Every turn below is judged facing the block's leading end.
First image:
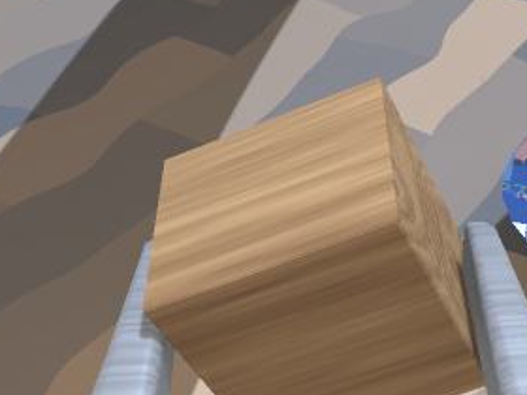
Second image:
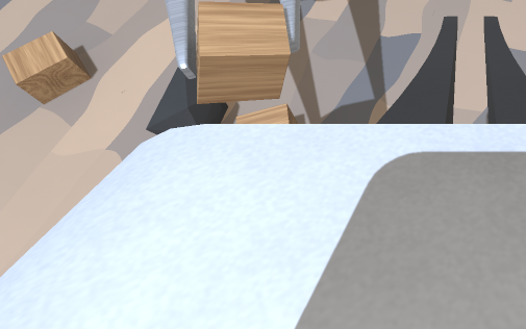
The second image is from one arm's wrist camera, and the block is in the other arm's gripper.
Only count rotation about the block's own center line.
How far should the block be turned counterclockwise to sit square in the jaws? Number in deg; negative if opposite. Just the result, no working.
23.0
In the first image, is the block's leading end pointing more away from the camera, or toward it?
away
